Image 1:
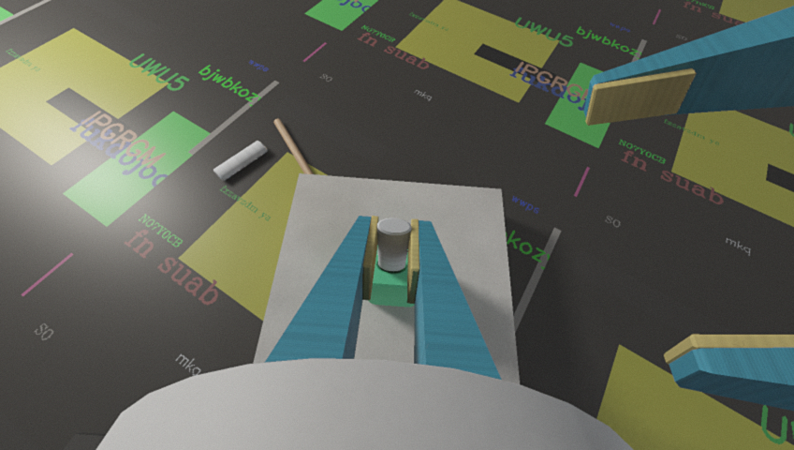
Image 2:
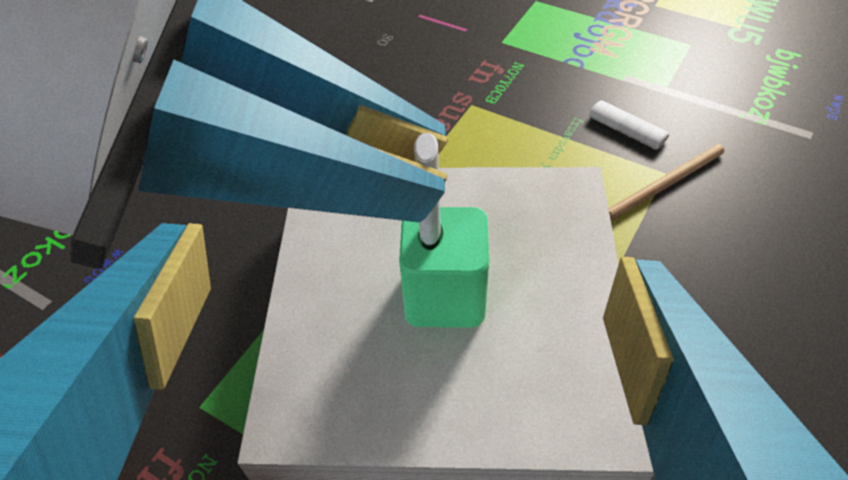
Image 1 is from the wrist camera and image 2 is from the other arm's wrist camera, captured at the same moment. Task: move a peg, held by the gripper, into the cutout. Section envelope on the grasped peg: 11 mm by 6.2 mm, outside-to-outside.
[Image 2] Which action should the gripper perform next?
It's lined up and straight, so guide it straight in.
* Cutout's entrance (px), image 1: (391, 265)
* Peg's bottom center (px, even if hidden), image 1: (391, 264)
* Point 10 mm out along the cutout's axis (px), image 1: (392, 255)
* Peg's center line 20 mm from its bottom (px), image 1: (393, 244)
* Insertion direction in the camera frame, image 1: [-0.04, 0.47, 0.88]
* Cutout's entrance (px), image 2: (430, 233)
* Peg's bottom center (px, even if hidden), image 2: (430, 231)
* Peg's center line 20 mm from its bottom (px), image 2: (427, 185)
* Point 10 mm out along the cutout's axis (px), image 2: (429, 211)
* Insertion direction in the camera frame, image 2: [0.04, 0.61, 0.79]
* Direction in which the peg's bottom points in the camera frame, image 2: [0.05, 0.61, 0.79]
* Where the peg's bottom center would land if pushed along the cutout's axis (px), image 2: (430, 233)
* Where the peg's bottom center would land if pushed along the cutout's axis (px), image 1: (391, 265)

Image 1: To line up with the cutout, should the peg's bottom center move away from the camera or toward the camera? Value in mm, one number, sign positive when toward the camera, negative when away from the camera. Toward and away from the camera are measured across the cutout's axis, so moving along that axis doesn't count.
-0.1
